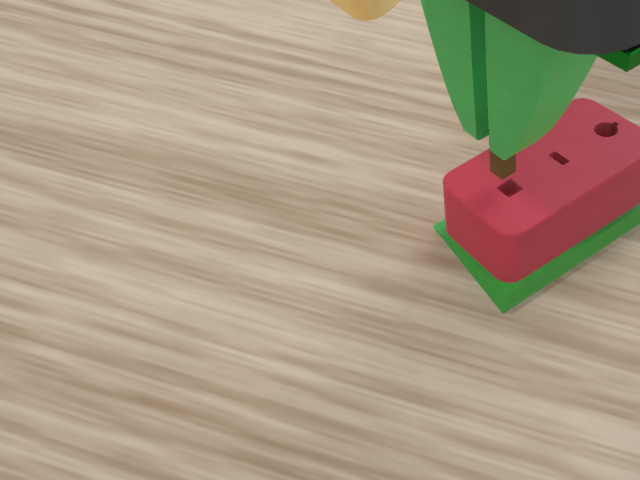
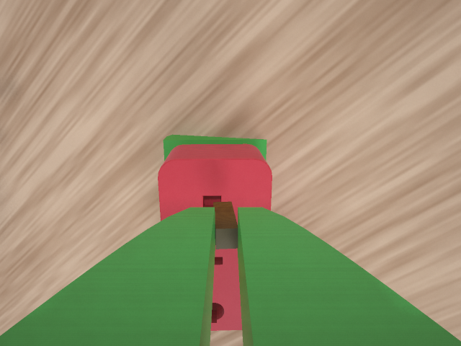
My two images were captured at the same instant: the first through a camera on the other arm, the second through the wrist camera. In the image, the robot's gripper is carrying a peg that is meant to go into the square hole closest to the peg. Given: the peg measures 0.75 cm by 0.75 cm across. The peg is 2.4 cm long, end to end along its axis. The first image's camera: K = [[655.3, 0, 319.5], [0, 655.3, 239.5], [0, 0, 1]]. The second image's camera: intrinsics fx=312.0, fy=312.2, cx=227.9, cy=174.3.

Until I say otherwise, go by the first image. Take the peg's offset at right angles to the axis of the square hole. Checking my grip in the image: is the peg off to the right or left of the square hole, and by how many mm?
Left, 2.9 mm

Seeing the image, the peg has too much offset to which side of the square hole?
The left

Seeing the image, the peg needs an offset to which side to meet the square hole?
The right

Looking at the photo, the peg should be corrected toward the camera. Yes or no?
Yes
